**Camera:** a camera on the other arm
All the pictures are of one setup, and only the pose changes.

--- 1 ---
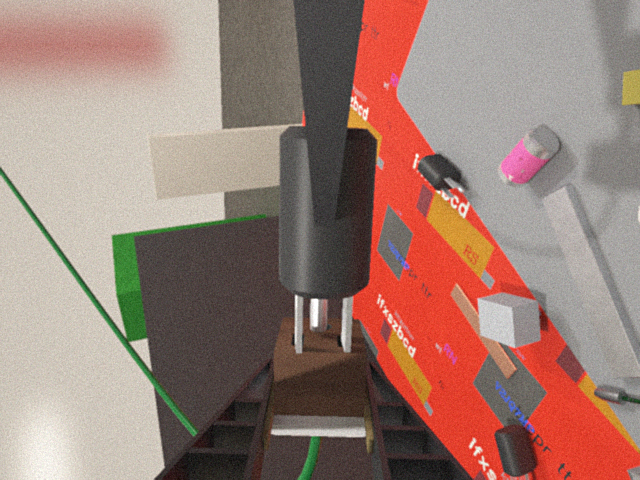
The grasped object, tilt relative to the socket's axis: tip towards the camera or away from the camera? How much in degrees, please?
Away, 5°

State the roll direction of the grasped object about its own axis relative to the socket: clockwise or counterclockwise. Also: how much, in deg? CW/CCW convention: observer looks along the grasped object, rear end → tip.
Counterclockwise, 6°

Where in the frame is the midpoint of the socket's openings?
[320, 333]

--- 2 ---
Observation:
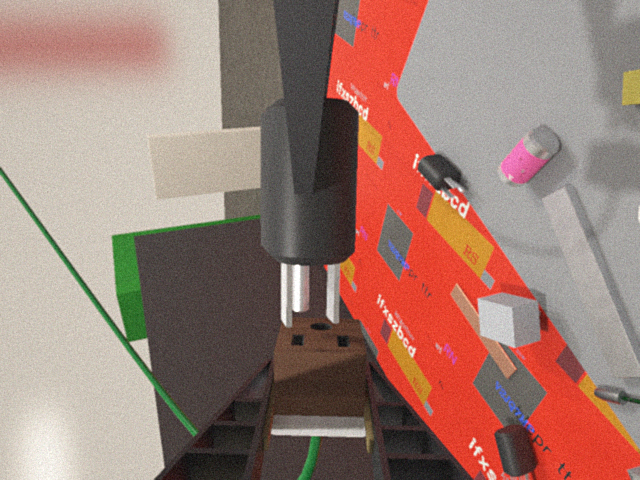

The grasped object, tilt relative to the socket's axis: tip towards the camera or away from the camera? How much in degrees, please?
Towards, 1°

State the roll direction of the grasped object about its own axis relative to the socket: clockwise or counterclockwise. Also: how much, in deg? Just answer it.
Counterclockwise, 16°

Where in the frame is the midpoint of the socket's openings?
[320, 333]

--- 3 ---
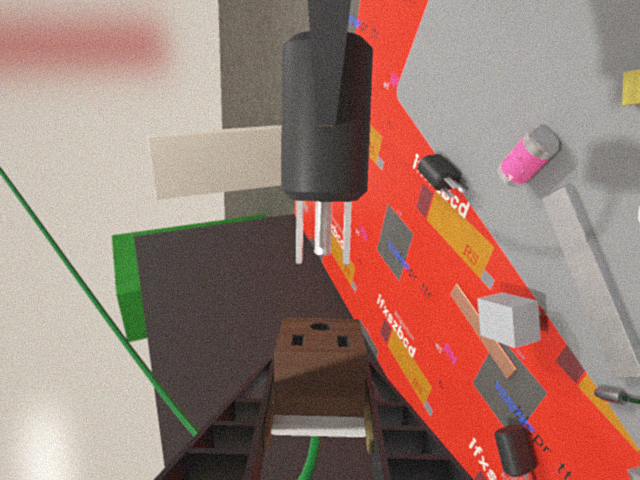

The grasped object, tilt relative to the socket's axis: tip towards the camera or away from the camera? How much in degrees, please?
0°

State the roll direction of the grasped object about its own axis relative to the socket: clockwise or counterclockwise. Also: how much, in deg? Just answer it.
0°

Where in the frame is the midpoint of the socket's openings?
[320, 333]

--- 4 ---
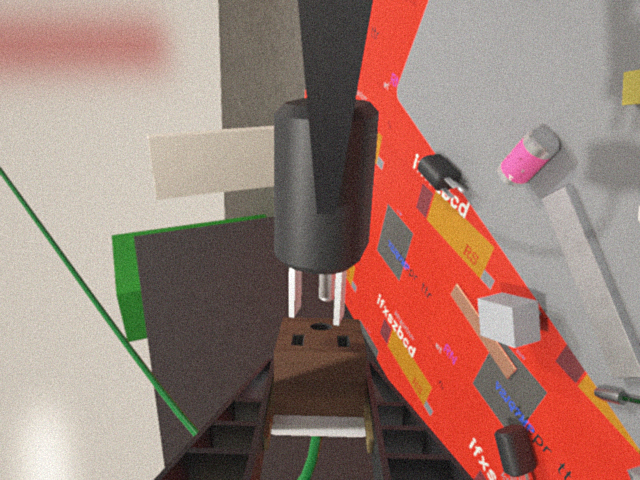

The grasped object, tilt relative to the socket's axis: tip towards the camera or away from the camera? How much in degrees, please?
Away, 12°

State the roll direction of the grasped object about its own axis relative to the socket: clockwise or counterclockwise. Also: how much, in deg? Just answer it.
Clockwise, 15°

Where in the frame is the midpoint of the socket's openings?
[320, 333]

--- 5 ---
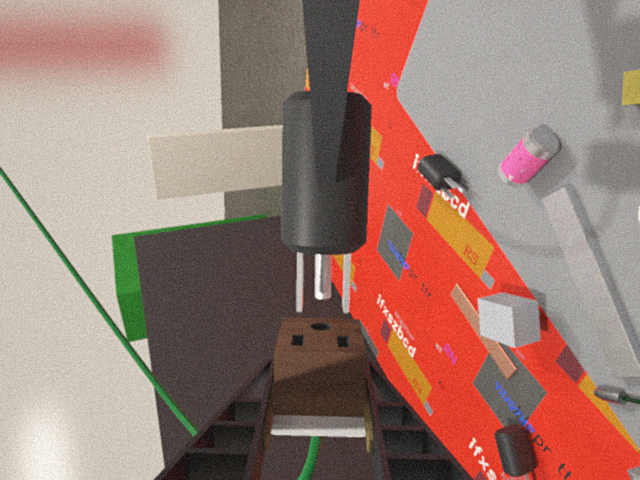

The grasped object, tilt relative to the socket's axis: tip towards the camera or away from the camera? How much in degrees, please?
0°

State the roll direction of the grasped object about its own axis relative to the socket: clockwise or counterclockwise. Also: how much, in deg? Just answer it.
0°

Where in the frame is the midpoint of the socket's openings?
[320, 333]

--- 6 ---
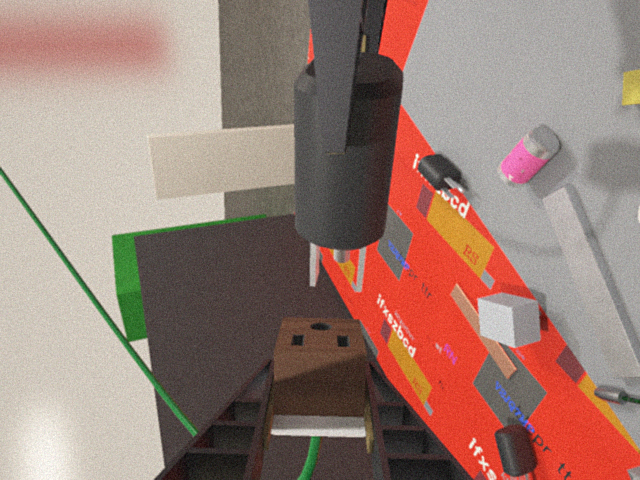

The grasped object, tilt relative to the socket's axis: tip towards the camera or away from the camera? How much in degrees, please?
Away, 25°

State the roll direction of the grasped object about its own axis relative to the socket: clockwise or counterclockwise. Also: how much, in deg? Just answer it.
Clockwise, 8°

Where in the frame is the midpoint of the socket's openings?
[320, 333]

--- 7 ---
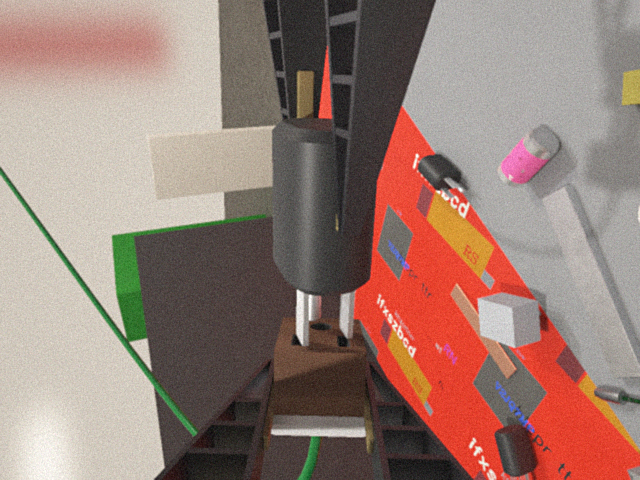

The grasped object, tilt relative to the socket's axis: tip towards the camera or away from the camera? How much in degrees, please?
Away, 11°

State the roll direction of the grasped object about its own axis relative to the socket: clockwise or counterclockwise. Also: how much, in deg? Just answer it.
Counterclockwise, 19°

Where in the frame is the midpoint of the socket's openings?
[320, 333]

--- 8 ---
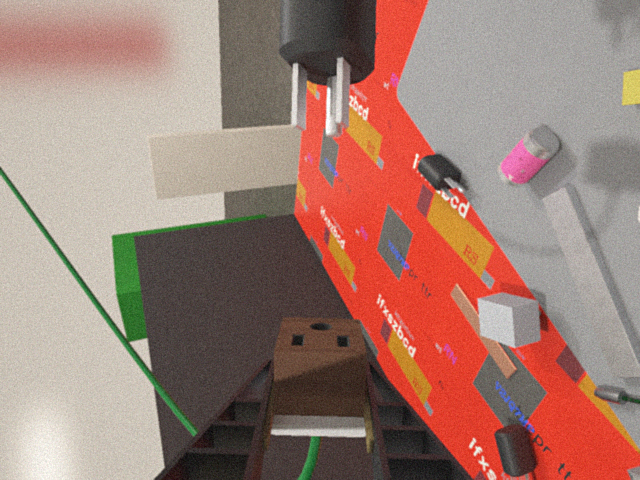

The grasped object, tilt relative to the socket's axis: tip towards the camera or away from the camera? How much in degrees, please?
Towards, 10°

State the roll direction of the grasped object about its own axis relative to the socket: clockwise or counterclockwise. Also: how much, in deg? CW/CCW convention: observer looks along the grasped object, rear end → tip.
Clockwise, 21°

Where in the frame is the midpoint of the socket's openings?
[320, 333]
